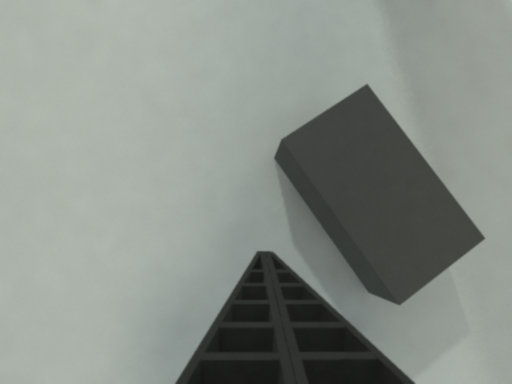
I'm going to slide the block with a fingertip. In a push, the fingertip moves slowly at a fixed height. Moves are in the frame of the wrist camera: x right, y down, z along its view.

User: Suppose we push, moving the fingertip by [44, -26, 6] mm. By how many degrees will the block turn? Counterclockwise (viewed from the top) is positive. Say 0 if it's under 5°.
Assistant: 0

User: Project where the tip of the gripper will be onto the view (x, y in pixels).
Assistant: [365, 195]

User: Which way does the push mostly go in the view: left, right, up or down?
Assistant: right

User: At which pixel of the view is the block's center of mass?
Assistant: [367, 193]

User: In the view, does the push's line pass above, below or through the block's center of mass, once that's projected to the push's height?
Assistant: Through it
